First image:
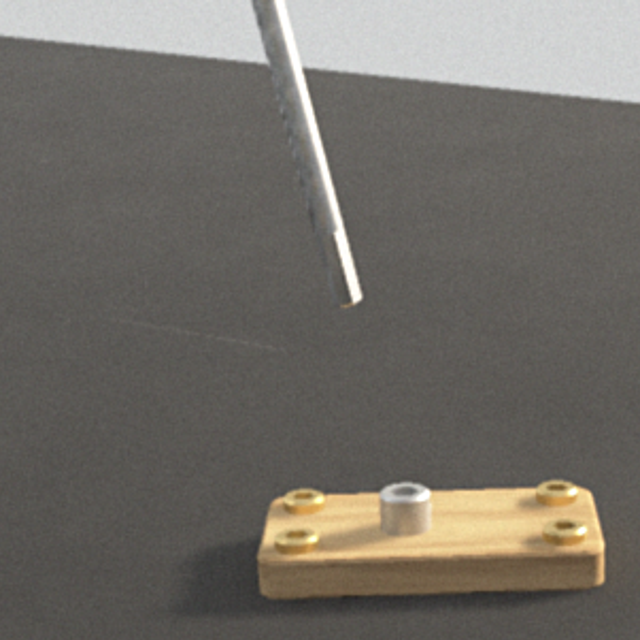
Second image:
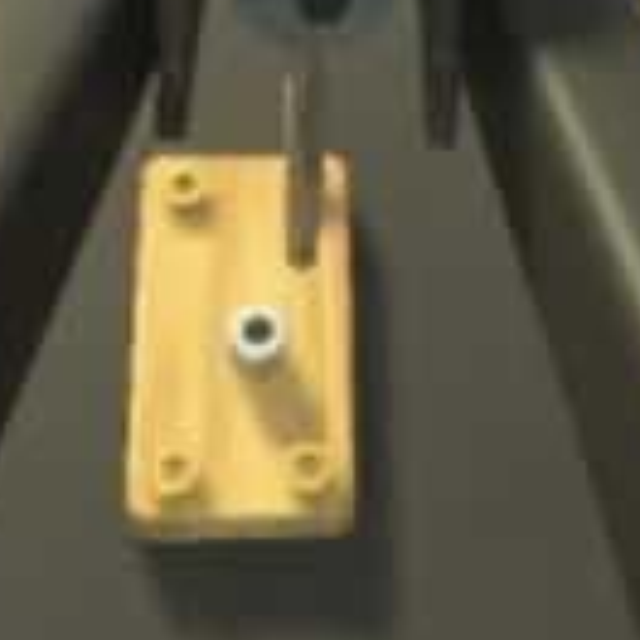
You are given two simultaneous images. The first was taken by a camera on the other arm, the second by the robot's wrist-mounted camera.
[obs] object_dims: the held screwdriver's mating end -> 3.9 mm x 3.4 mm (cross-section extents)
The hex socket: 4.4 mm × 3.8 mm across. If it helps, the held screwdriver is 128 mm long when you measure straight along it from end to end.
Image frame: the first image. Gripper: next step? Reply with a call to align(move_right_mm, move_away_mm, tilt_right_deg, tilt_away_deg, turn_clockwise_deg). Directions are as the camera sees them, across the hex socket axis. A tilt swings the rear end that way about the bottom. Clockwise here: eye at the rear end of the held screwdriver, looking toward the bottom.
align(6.6, 4.4, 12, -1, -3)
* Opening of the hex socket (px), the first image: [404, 491]
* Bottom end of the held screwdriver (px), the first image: [348, 303]
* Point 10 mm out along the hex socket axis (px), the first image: [401, 425]
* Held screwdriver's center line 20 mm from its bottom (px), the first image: [309, 157]
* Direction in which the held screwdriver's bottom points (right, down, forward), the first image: [0.24, 0.89, 0.39]
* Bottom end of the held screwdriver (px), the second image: [301, 255]
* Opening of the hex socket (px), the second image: [257, 330]
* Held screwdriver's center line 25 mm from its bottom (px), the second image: [304, 178]
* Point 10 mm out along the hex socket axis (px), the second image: [258, 289]
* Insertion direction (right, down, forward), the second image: [-0.08, 0.67, 0.74]
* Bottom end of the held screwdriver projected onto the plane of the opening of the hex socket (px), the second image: [296, 378]
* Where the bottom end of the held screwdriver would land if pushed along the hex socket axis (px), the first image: [359, 504]
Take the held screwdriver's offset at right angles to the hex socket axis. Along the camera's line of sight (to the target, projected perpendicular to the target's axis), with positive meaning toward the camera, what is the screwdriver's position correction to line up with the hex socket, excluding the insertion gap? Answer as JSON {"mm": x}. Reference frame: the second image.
{"mm": -6}
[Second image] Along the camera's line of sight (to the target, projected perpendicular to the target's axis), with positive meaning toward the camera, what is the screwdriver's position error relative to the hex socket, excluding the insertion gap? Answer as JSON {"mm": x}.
{"mm": 6}
